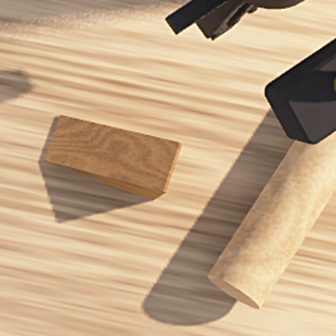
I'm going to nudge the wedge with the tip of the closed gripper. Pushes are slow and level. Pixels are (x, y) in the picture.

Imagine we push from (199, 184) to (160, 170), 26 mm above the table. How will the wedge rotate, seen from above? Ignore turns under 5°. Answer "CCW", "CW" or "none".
none
